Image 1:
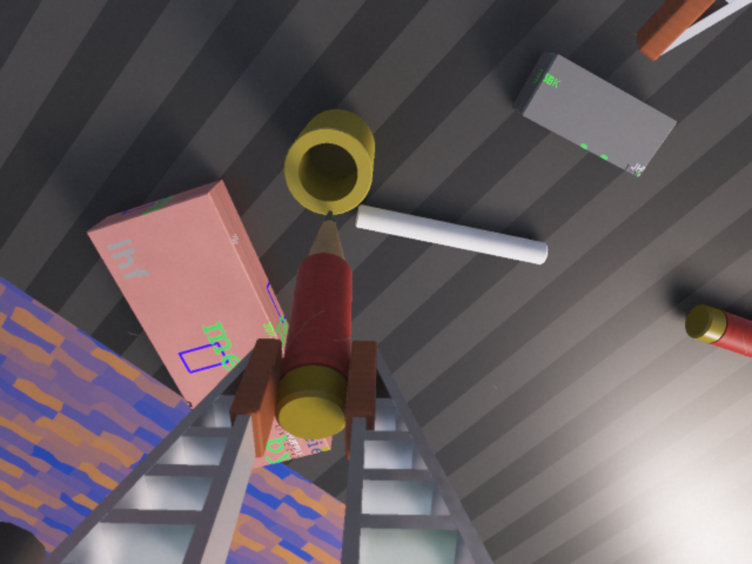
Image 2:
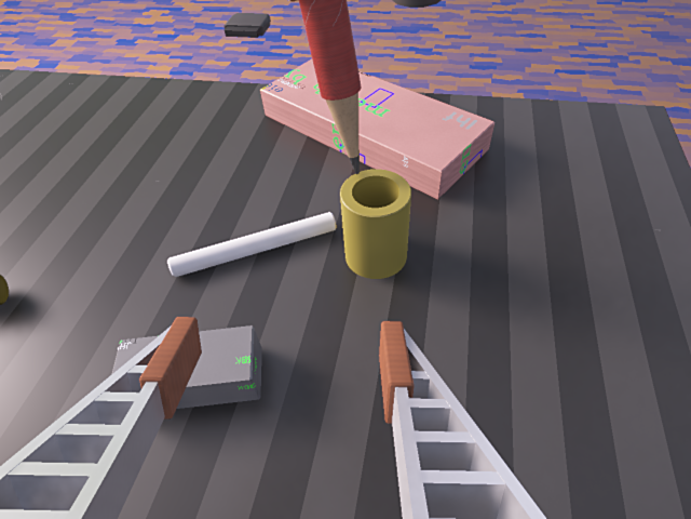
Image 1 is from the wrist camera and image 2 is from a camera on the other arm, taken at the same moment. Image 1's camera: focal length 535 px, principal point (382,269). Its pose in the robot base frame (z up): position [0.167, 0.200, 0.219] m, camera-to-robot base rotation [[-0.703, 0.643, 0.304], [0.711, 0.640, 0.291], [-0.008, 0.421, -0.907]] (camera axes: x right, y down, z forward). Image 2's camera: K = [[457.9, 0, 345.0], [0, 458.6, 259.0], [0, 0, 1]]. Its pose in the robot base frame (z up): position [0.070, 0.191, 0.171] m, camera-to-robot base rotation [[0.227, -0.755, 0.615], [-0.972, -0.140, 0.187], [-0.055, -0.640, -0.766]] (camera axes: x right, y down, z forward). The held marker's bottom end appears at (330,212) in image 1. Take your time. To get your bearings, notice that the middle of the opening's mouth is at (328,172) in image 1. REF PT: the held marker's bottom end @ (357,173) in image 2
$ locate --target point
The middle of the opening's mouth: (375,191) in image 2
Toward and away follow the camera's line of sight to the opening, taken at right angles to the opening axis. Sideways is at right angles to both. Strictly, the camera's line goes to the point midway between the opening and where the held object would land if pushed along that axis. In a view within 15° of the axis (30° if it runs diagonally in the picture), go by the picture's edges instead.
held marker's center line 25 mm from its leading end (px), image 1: (326,252)
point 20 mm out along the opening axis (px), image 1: (321,189)
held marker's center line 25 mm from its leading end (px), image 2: (346,120)
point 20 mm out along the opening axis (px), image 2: (375,152)
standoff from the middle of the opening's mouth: 0.3 mm
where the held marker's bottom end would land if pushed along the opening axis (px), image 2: (357,173)
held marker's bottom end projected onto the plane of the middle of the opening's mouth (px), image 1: (330,212)
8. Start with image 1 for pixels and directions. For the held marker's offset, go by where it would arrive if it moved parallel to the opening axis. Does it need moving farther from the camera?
No.
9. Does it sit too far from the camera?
Yes.
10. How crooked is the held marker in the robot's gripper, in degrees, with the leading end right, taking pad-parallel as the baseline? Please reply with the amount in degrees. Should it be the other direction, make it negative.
-3
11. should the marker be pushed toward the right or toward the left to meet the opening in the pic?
toward the left
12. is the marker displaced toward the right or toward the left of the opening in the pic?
toward the right
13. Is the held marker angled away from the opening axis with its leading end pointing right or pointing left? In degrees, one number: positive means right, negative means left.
-6
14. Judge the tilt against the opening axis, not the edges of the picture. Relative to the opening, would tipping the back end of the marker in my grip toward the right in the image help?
No
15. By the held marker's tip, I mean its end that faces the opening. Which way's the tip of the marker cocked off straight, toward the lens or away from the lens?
Toward
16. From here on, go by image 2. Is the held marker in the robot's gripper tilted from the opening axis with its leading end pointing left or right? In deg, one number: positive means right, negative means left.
+8
